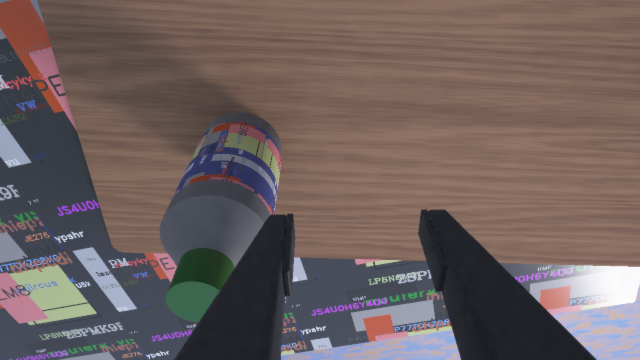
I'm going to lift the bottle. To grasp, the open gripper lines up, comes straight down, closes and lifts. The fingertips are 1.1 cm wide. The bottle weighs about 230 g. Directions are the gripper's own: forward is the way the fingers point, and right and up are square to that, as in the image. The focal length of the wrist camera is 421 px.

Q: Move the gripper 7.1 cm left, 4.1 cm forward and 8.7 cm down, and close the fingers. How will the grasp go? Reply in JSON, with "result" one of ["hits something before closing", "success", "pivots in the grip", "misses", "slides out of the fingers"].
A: {"result": "misses"}

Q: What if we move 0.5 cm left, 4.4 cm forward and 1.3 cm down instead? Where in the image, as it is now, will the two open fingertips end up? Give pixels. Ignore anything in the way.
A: (289, 183) and (384, 180)

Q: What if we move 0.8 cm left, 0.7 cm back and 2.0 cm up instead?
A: (262, 190) and (404, 185)

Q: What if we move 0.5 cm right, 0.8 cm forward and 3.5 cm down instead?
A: (314, 280) and (420, 277)

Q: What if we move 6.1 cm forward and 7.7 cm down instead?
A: (308, 261) and (383, 258)
